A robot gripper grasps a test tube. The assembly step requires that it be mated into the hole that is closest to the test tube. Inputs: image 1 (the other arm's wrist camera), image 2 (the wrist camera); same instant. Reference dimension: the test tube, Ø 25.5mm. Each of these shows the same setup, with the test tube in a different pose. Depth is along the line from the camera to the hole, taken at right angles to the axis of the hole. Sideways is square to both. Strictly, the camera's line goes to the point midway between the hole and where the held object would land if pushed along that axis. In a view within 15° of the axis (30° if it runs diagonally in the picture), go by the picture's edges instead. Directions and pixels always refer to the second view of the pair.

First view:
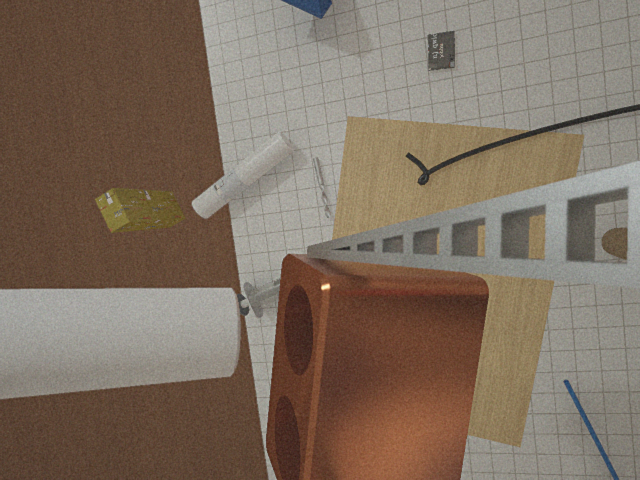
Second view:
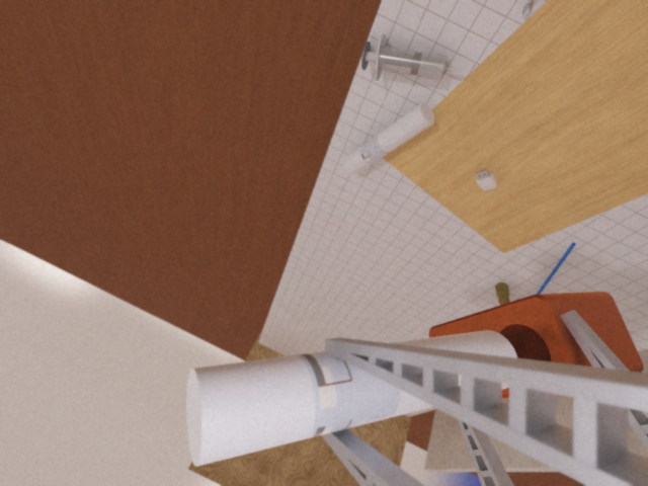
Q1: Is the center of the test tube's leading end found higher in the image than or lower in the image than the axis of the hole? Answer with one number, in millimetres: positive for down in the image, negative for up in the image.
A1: 0.1
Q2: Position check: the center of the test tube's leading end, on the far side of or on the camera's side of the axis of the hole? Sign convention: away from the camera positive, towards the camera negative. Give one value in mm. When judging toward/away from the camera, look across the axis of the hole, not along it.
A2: -0.3
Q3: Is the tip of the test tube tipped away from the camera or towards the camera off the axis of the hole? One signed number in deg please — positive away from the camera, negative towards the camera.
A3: 0
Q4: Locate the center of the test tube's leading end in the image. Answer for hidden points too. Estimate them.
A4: (493,359)
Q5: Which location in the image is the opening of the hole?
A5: (521,354)
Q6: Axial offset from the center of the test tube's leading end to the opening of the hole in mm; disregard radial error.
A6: 20.3 mm

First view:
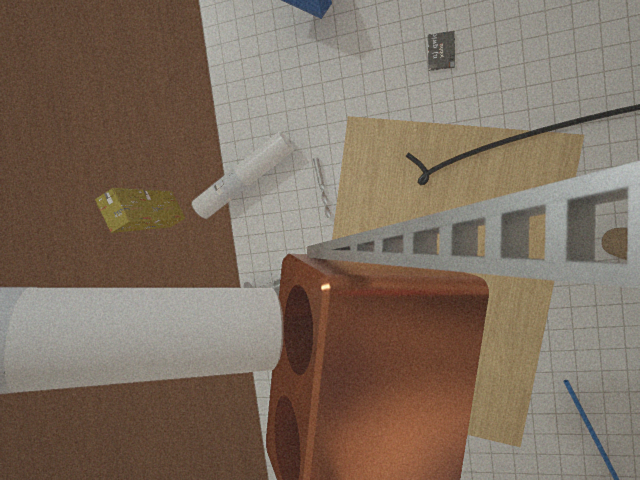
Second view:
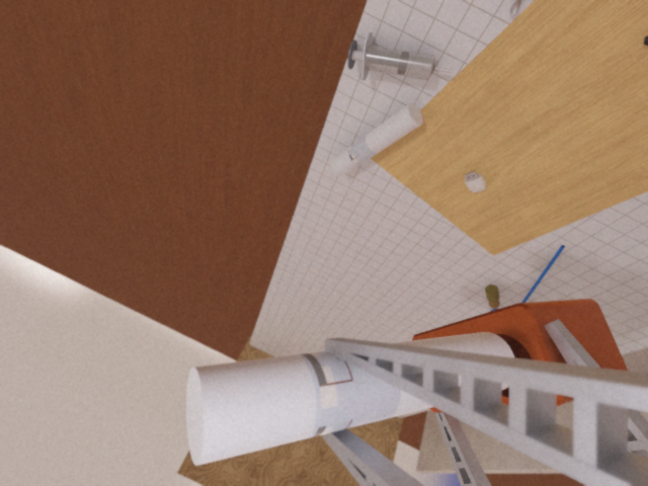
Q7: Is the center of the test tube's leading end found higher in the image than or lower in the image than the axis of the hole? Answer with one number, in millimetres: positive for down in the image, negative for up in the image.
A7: -3.0
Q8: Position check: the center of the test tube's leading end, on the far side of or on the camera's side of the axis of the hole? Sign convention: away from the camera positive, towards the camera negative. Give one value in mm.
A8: 0.5
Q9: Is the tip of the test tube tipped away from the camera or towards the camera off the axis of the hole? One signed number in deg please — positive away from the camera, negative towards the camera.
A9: 0
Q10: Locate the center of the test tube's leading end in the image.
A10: (491,360)
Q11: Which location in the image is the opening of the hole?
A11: (504,365)
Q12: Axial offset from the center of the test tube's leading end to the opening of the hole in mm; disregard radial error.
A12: 7.1 mm

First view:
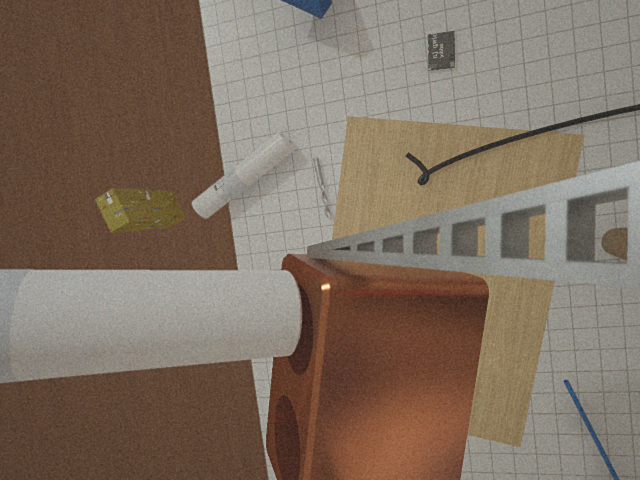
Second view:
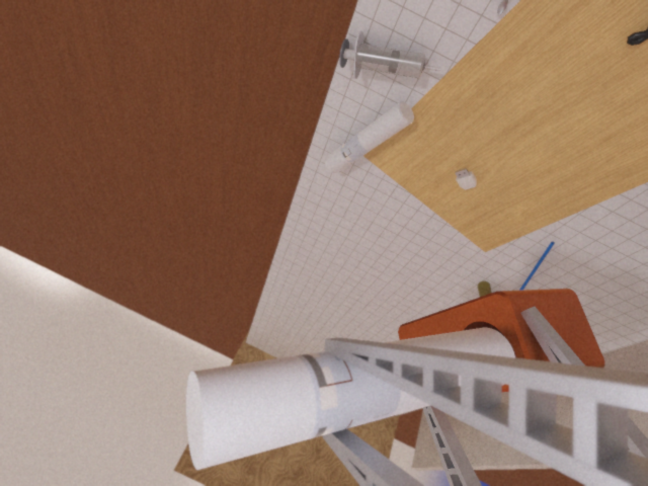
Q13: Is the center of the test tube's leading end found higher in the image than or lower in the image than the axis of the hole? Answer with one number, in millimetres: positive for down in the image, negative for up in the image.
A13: 2.5
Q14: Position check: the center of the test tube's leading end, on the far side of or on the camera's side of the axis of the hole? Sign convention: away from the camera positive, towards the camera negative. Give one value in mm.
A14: -6.5
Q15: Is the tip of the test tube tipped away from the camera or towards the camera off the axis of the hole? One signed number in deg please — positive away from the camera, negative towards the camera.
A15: -1
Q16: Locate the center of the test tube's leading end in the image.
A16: (490,356)
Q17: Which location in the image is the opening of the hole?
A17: (483,351)
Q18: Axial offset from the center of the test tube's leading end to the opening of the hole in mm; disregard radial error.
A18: 4.2 mm
